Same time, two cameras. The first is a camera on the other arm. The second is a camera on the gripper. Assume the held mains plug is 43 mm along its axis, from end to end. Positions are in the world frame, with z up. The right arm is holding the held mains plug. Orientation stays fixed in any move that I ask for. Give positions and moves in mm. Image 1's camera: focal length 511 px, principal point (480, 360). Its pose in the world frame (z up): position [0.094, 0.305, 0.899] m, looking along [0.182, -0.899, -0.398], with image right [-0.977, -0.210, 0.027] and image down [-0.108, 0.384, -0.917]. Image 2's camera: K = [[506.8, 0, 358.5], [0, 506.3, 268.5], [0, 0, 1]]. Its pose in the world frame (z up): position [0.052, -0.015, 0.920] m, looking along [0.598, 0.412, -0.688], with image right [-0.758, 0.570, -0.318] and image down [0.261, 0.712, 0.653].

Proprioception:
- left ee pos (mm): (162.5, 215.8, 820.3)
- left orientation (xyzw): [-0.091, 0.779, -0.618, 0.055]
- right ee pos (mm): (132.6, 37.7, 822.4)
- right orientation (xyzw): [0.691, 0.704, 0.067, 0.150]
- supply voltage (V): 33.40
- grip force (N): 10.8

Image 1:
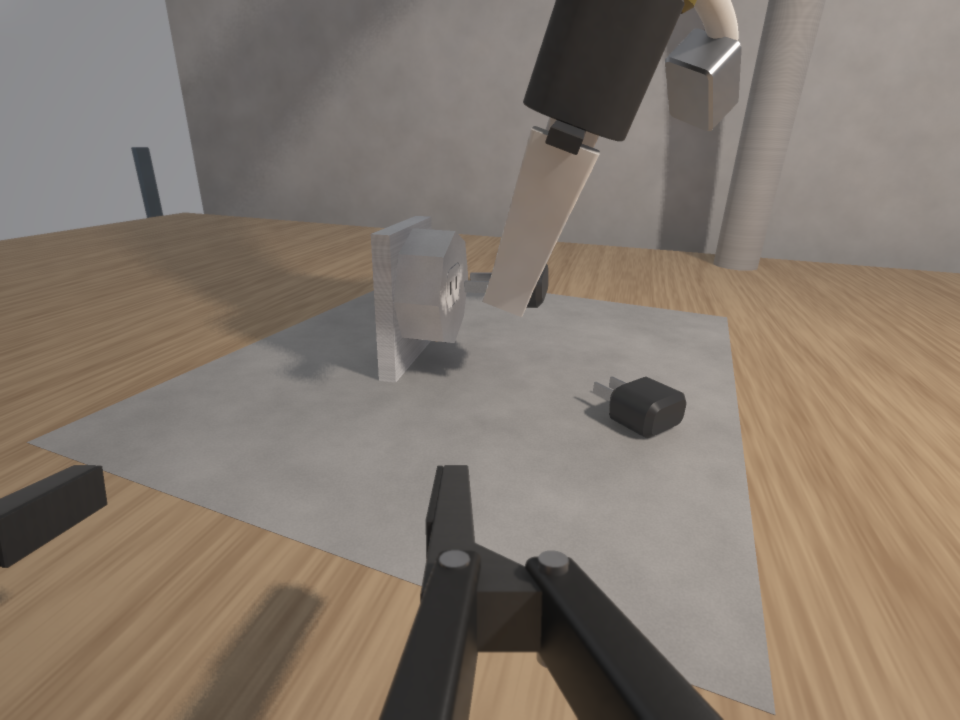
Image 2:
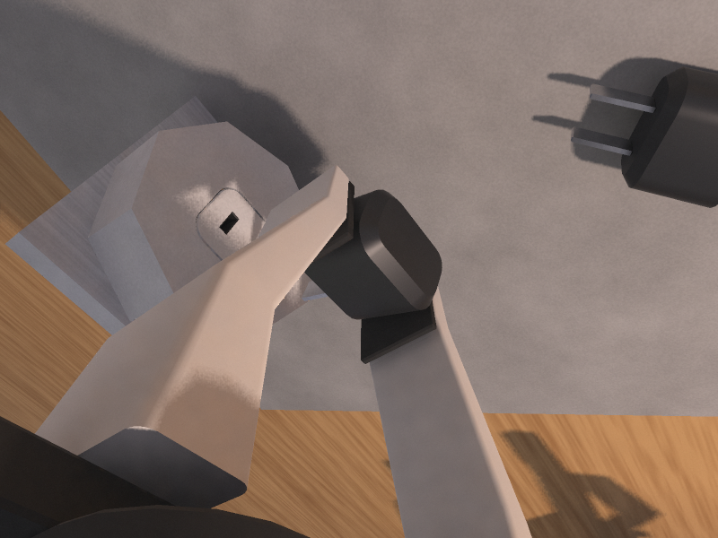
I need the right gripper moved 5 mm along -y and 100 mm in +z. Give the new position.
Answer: (132.6, 32.7, 922.4)
